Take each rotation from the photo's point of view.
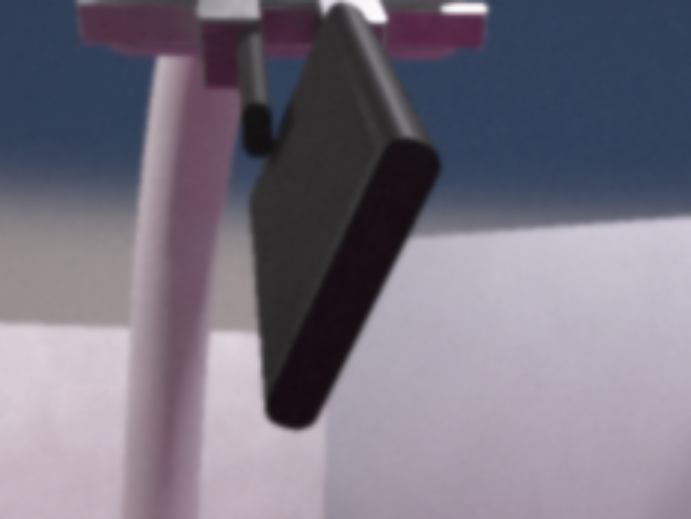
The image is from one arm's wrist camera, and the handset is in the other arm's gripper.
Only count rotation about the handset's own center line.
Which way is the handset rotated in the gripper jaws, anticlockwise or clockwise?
clockwise
